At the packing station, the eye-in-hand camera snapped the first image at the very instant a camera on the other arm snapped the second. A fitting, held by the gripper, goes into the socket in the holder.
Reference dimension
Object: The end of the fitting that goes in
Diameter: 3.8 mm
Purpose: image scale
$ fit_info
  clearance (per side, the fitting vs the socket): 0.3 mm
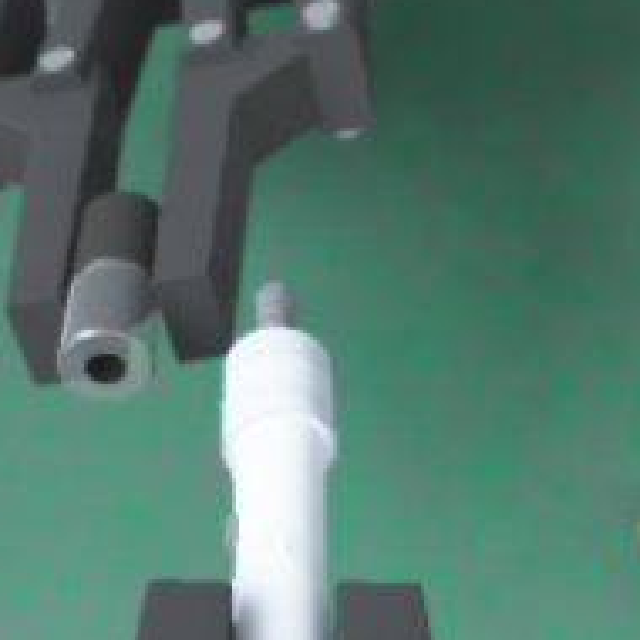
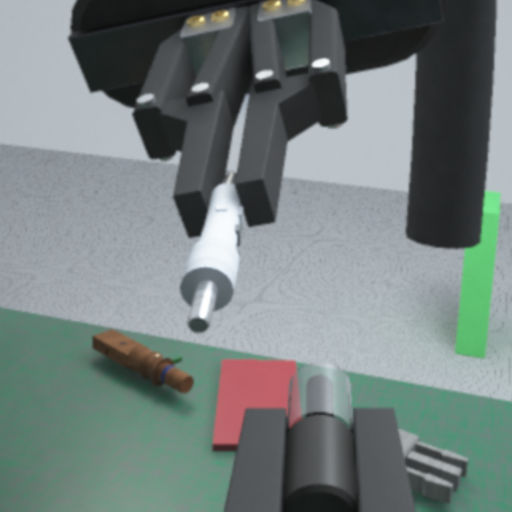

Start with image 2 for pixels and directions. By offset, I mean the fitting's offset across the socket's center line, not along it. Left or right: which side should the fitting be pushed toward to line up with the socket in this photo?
right
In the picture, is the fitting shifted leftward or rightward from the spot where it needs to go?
It's shifted leftward.
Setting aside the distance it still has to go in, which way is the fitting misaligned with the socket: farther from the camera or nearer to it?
Nearer
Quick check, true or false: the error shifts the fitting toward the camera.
True
